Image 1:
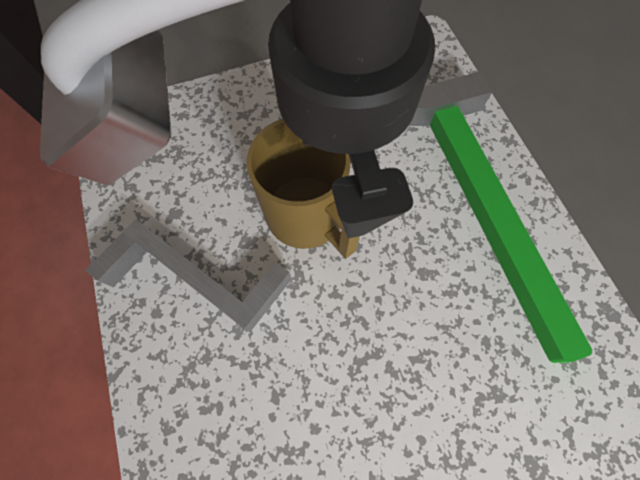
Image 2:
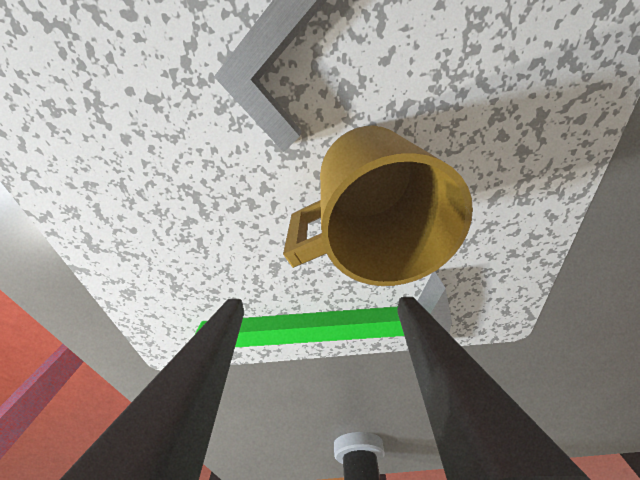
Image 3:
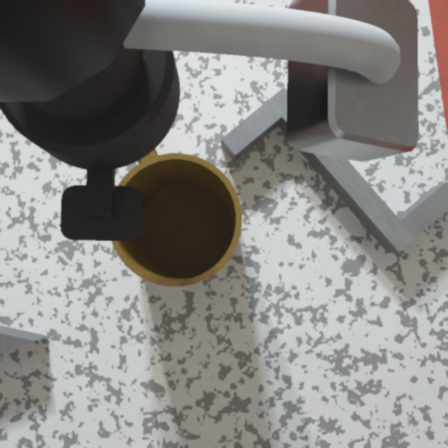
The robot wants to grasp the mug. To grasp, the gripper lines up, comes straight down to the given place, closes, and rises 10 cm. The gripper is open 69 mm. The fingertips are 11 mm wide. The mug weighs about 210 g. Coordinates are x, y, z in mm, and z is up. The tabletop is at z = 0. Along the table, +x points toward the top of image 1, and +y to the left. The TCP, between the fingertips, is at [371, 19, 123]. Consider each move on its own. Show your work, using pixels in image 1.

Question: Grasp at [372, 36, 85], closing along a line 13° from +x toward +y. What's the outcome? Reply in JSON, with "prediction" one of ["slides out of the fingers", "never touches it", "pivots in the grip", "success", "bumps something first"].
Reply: Open fingertips: [303, 161] and [323, 247]
Their height above the table: 85 mm
Way in: clear.
The fingers overlap it by 6 mm from their tips.
Width at the pads: 4 mm
Once gripped, the pads press on it about 5° from head-on.
Weight: about 210 g
Center of mass: [307, 197], 31 mm horizontally from the middle of where it's gripped
The pads can hold that.
Answer: {"prediction": "success"}

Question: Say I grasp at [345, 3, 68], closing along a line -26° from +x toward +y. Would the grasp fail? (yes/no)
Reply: Open fingertips: [339, 287] and [377, 207]
Their height above the table: 68 mm
Way in: clear.
The fingers overlap it by 11 mm from their tips.
They meet a corner or a slope.
That's too steep for friction to hold.
Answer: yes
